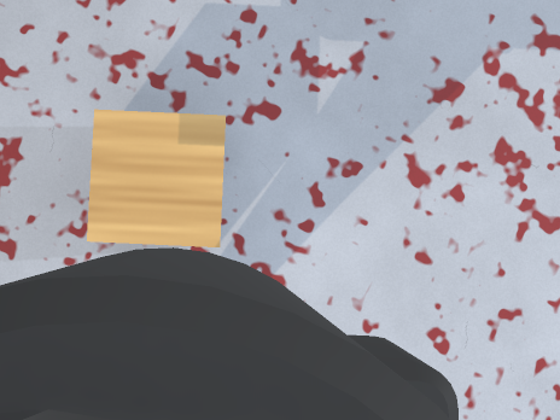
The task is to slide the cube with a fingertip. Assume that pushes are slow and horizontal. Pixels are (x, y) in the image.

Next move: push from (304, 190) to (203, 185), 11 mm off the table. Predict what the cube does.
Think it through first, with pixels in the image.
In the image, it goes mostly left.
The center of mass is at (160, 181).
The push's line passes through the center of mass.
Pushing left, through the center of mass, slides it with almost no turn.
Answer: It slides along with almost no turn.
